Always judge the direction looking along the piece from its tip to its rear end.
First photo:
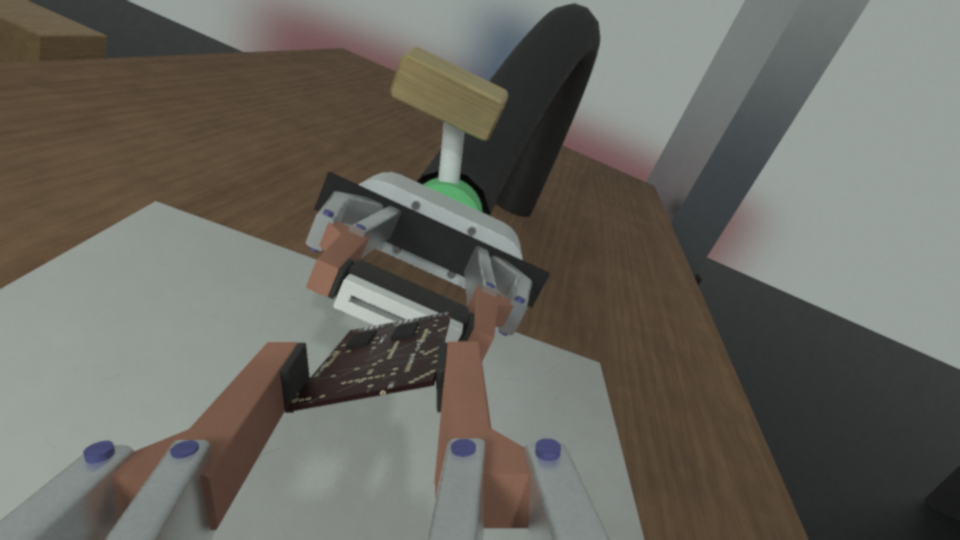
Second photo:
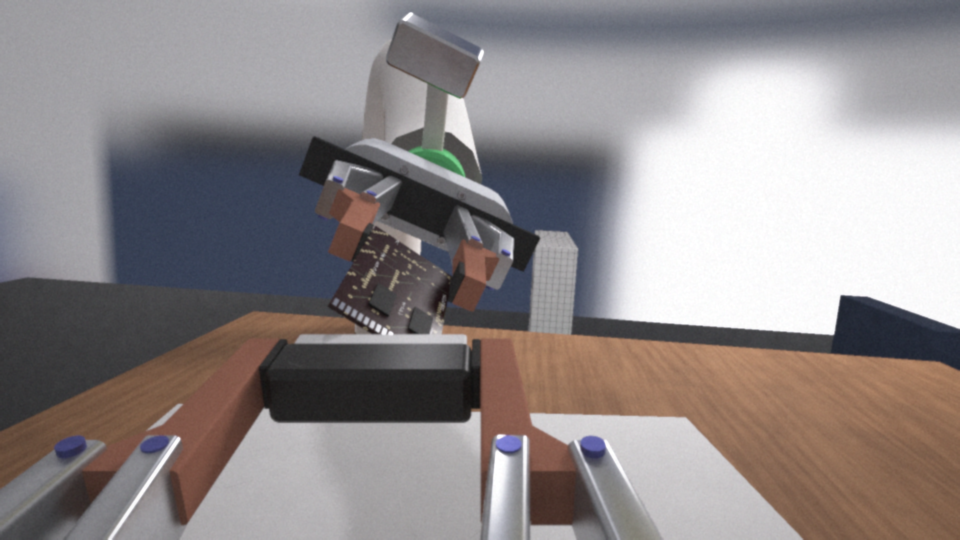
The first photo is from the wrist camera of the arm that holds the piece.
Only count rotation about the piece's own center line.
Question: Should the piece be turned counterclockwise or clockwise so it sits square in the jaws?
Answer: Counterclockwise
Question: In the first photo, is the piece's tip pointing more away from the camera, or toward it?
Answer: Away
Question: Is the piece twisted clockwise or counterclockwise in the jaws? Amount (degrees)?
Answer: 11° clockwise
